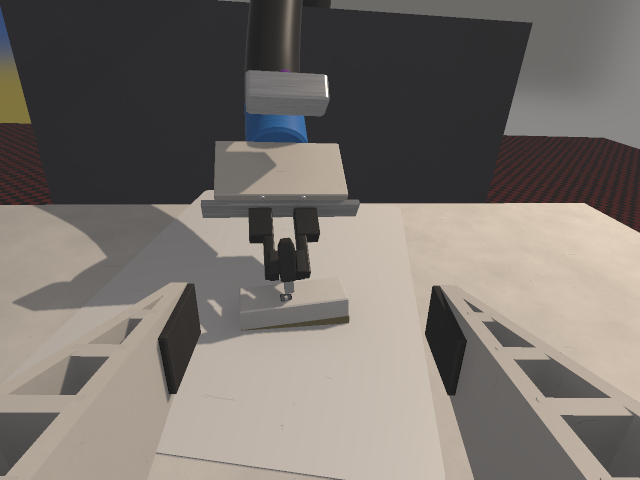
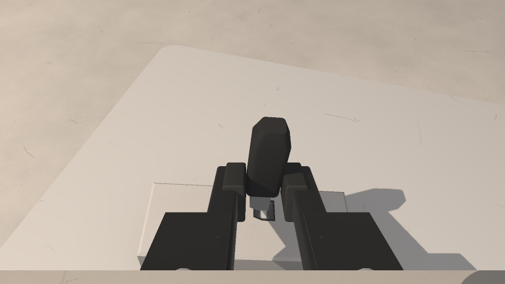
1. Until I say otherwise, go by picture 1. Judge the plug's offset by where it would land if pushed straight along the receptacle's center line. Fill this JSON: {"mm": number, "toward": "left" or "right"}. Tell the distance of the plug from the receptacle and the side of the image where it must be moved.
{"mm": 2.9, "toward": "left"}
